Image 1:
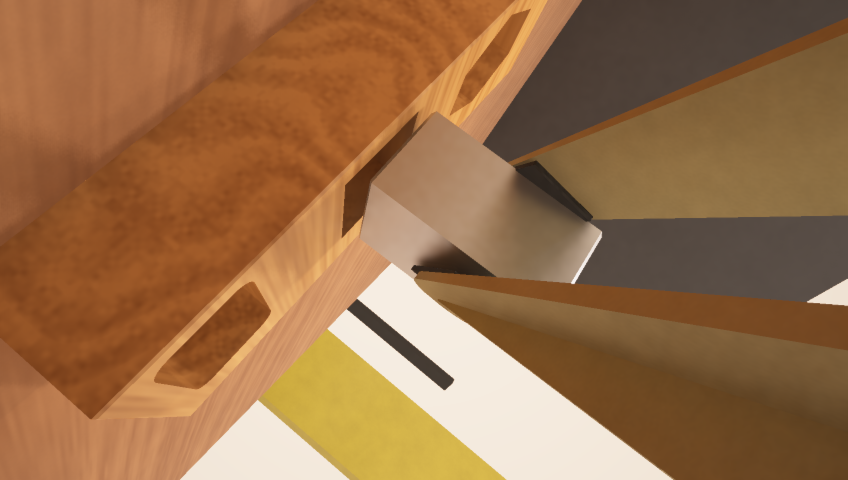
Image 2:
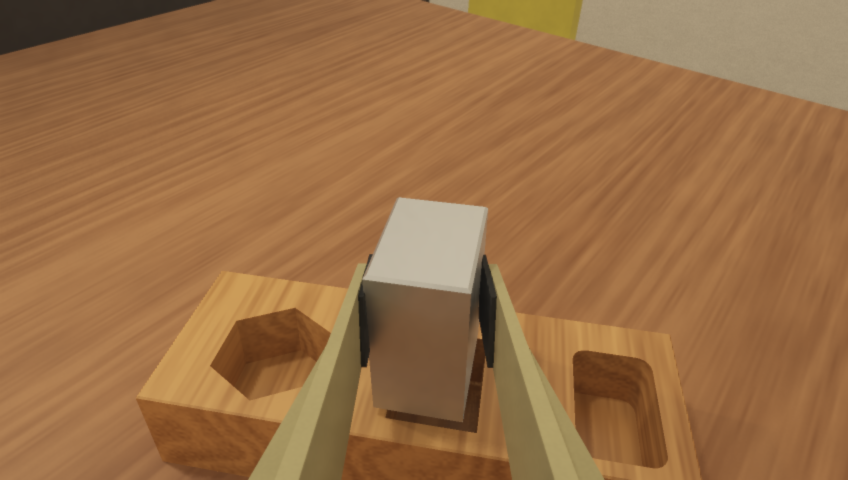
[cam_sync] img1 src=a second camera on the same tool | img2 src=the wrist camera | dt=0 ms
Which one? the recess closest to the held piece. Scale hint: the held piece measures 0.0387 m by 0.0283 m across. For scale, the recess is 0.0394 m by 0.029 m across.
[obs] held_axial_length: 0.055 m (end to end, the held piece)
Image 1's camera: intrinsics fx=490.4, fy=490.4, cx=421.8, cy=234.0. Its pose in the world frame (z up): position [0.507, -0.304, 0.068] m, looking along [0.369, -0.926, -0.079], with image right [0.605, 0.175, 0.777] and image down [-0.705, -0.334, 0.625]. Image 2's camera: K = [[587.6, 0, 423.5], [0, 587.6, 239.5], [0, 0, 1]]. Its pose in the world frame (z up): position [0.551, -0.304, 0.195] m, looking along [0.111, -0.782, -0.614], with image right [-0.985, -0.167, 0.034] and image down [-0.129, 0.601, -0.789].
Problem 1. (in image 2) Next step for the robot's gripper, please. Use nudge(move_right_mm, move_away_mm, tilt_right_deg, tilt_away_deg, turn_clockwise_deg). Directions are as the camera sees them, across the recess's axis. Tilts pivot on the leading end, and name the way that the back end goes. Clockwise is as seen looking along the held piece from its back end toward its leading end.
nudge(3.7, -0.5, 2, 0, -2)

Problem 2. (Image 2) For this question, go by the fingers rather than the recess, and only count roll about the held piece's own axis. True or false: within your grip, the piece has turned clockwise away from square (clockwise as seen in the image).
True

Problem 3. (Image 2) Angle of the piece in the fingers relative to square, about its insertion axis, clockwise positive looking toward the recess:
+11°
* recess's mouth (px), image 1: (376, 180)
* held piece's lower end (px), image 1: (392, 178)
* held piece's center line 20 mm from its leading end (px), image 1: (447, 219)
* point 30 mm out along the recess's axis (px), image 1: (458, 246)
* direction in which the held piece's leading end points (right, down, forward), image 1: [-0.80, -0.60, 0.07]
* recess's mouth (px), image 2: (439, 376)
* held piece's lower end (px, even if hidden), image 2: (429, 368)
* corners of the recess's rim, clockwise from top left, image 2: (408, 328), (487, 339), (476, 433), (385, 418)
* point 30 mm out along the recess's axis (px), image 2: (444, 313)
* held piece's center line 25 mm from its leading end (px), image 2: (429, 315)
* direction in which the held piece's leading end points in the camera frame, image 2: [0.00, 0.79, 0.61]
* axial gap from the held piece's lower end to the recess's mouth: 2.9 mm
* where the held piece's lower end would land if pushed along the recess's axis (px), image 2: (428, 374)
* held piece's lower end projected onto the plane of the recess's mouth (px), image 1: (384, 172)
